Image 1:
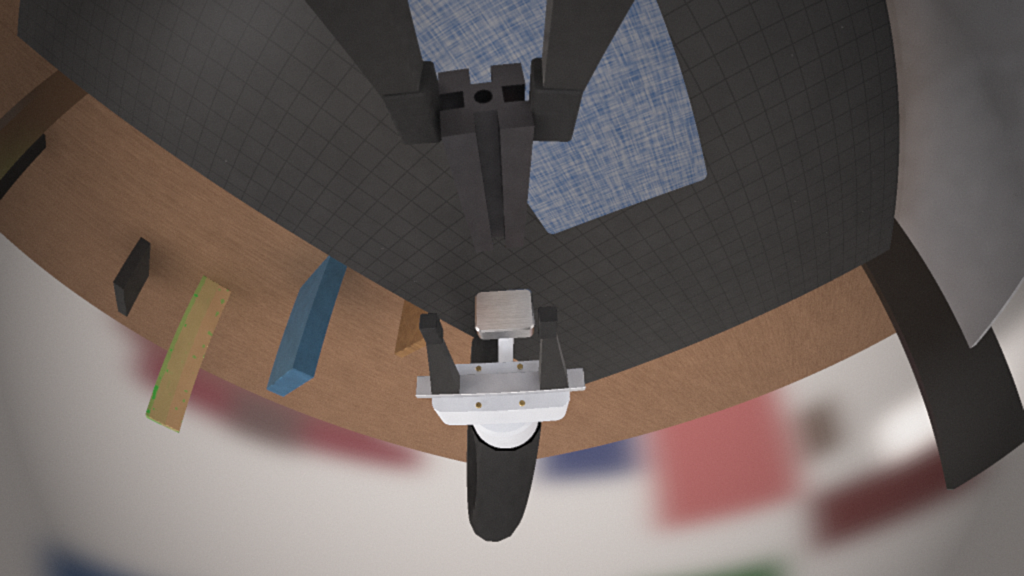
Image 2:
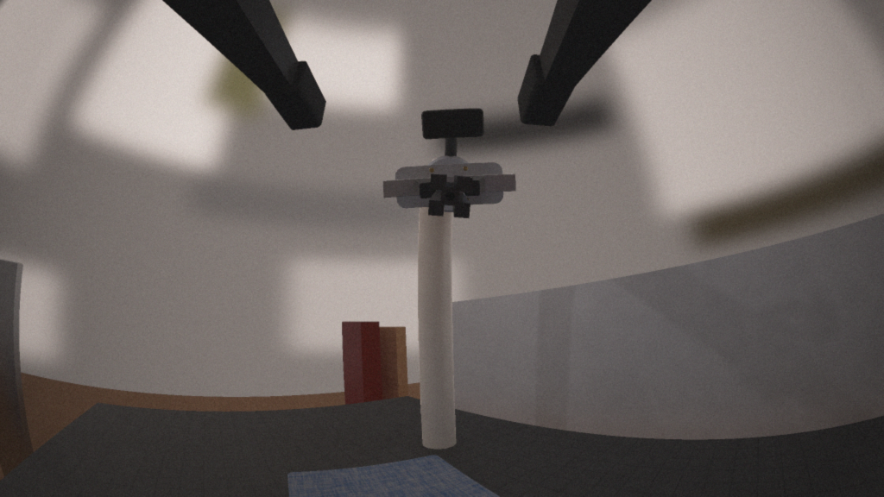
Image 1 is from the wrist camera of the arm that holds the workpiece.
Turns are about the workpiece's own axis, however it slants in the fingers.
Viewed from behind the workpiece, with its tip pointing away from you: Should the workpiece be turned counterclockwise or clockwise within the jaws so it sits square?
Clockwise

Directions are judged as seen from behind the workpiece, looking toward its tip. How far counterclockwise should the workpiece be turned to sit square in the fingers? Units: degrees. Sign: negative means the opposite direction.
-8

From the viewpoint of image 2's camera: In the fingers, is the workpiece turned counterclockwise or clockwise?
Clockwise
